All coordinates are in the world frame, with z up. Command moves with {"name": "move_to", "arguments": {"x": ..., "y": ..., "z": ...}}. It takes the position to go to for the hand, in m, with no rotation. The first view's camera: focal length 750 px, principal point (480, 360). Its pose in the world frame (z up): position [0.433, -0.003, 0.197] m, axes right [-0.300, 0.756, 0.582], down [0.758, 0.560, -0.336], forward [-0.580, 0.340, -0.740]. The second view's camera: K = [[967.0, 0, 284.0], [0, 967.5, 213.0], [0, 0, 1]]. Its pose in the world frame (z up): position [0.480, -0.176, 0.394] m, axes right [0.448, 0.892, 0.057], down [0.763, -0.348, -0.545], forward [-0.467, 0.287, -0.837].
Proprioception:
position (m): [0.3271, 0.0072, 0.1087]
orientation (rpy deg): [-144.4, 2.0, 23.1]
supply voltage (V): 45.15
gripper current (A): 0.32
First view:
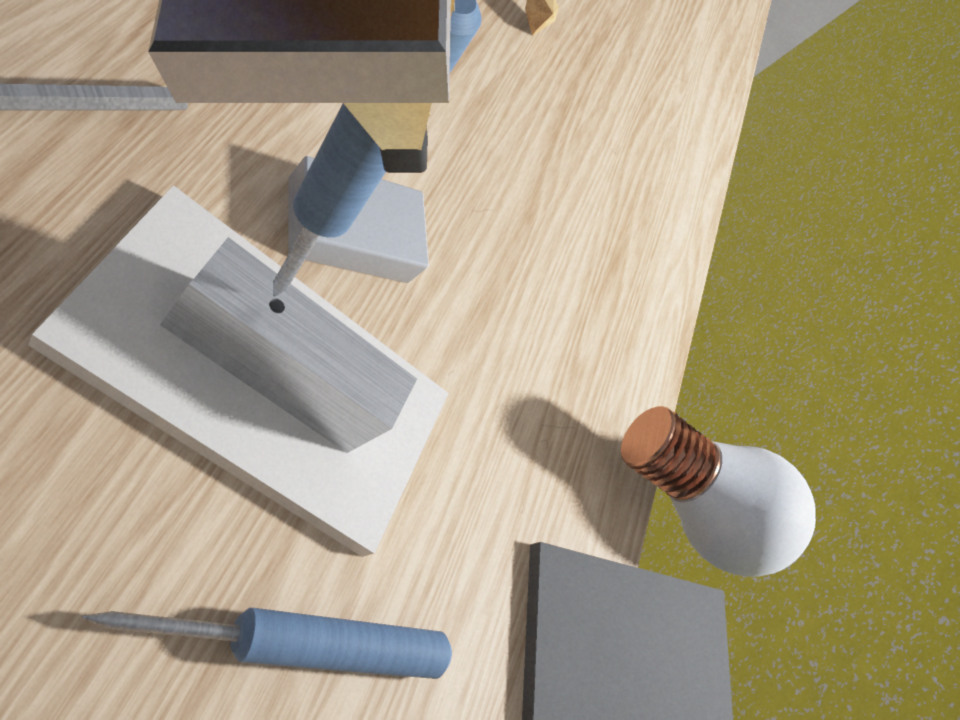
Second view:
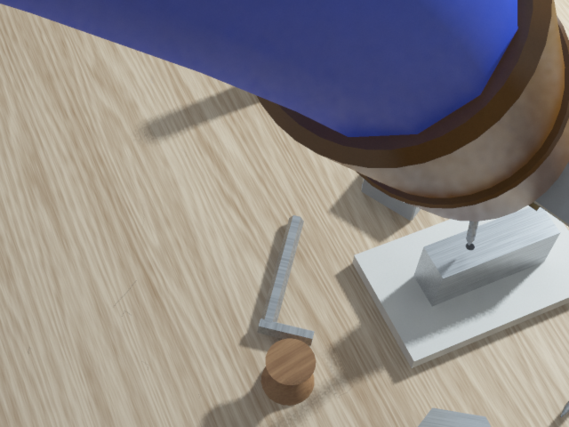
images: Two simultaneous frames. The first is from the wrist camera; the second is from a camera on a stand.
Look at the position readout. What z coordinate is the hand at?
0.1087
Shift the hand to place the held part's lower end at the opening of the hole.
{"name": "move_to", "arguments": {"x": 0.3262, "y": 0.0096, "z": 0.1041}}
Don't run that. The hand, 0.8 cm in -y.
{"name": "move_to", "arguments": {"x": 0.3271, "y": -0.0008, "z": 0.1087}}
